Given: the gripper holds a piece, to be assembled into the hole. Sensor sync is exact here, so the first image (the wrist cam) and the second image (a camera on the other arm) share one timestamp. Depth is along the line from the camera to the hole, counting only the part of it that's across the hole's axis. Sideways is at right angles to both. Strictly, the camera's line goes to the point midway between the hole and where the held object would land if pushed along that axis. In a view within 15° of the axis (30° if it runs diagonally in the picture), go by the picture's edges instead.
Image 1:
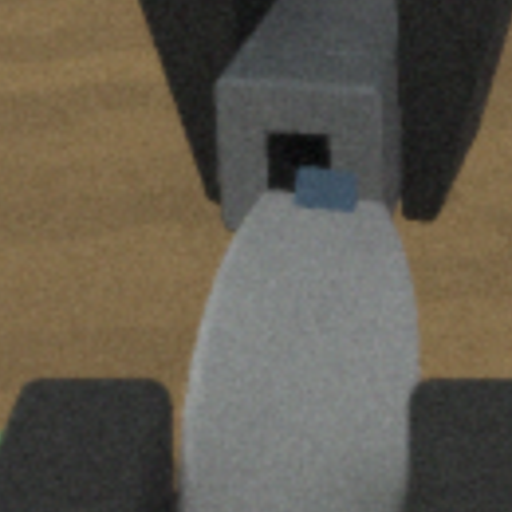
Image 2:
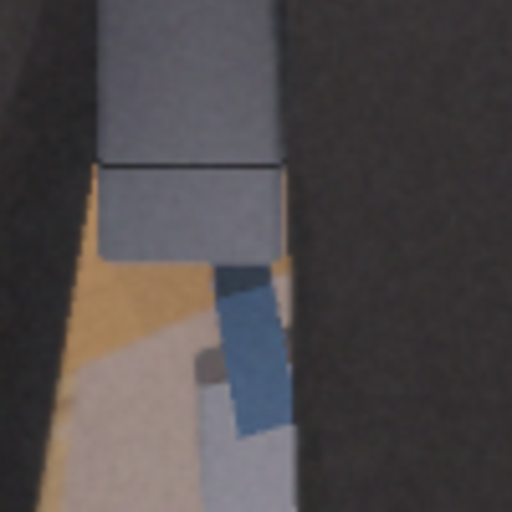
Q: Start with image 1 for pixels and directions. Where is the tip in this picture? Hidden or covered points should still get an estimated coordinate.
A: [325, 196]

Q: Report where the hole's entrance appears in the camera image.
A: [298, 162]

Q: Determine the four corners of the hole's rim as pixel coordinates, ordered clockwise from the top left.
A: [265, 130], [329, 134], [331, 194], [268, 190]

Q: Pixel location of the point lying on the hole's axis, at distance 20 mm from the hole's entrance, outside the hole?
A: [214, 305]

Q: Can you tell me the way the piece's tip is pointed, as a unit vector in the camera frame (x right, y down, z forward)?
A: [0.00, -0.33, 0.95]

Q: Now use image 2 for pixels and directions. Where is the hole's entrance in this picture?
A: [194, 195]

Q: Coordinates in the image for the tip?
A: [241, 271]

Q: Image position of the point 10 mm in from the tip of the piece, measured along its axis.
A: [273, 447]

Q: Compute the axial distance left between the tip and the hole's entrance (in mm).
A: 4.7

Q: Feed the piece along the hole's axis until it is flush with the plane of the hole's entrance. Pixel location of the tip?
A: [241, 194]

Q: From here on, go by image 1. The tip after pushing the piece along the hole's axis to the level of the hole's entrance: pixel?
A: [341, 166]

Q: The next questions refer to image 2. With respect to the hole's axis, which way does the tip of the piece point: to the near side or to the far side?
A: Far side

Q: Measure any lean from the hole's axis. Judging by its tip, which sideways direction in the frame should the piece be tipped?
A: Right

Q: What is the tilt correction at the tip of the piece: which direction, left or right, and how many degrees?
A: Right, 10.7°

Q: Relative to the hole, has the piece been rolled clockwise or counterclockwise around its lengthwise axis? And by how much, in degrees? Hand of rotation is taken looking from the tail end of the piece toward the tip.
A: 6.5 degrees clockwise

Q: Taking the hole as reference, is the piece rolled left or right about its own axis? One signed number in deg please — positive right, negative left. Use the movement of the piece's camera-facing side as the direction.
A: 6.5

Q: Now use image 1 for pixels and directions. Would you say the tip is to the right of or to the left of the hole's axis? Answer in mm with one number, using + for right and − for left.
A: 2.4

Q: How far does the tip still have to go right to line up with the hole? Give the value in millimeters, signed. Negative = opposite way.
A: -2.4

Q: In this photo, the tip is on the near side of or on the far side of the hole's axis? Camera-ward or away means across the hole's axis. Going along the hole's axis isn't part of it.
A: Near side
